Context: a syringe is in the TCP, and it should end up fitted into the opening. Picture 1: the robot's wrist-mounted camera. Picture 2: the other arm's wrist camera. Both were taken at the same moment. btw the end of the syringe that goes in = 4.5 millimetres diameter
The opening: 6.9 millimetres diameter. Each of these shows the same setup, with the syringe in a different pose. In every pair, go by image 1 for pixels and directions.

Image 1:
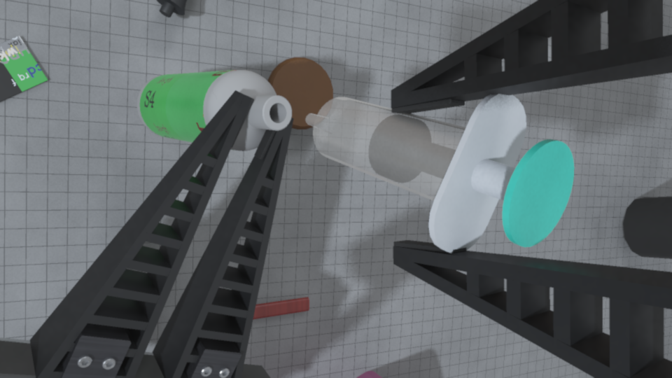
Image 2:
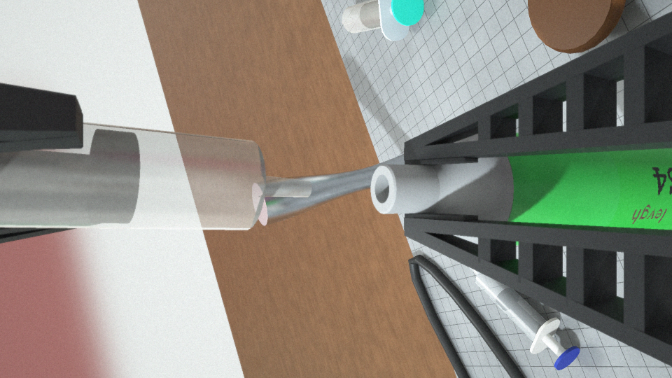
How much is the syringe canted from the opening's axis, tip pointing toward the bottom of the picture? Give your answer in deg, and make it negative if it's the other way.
-8
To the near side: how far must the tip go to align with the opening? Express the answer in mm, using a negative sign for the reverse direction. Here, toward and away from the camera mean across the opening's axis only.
0
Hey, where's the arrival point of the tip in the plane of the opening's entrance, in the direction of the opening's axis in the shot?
[276, 116]

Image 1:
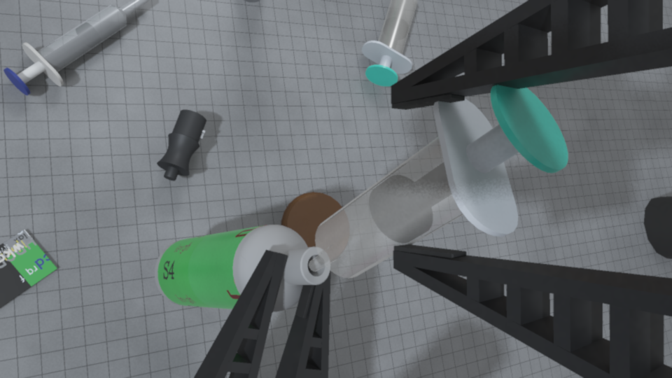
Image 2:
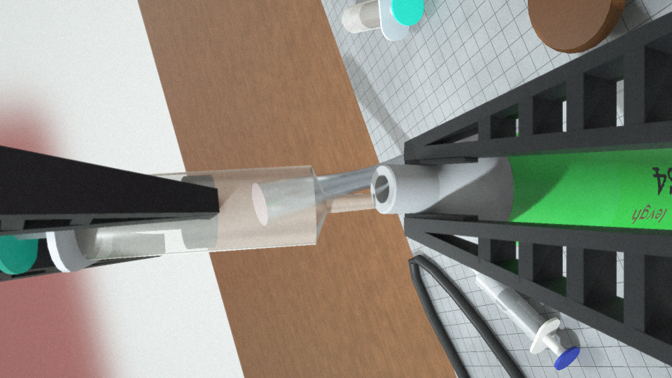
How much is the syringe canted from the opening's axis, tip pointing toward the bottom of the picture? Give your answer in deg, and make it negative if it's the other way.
19
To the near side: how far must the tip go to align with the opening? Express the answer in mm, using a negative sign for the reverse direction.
-3
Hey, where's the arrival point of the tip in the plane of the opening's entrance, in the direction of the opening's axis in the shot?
[309, 266]

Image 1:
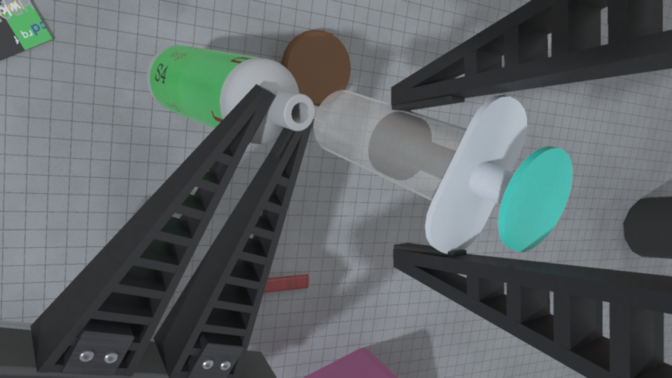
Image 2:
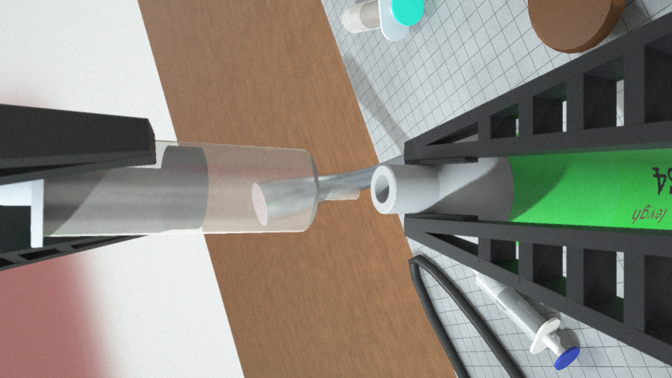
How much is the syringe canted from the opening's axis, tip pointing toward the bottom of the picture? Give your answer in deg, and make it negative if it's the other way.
-4
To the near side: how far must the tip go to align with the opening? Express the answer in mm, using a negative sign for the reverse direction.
0
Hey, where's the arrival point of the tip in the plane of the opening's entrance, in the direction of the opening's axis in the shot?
[300, 107]
